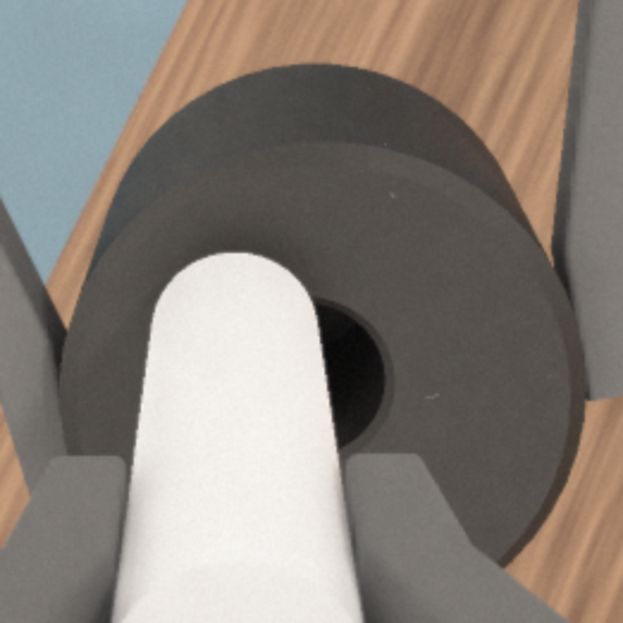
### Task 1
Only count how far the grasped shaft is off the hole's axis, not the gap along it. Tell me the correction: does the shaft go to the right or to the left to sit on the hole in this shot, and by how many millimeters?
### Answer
To the right, 7.2 millimeters
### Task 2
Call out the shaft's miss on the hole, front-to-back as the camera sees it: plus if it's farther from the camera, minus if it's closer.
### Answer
-7.2 mm
